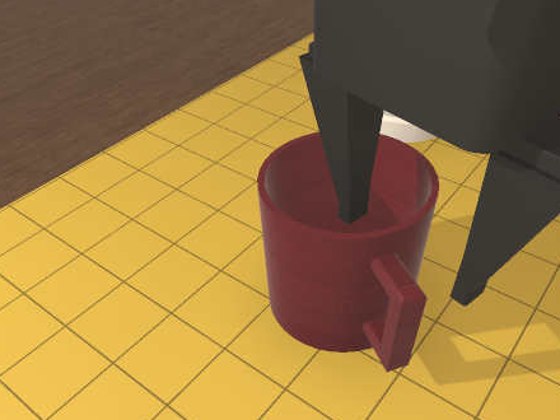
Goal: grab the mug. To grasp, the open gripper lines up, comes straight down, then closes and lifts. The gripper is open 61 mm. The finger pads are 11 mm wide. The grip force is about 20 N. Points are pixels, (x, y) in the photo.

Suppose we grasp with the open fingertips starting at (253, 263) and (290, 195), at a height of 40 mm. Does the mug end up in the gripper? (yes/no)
no
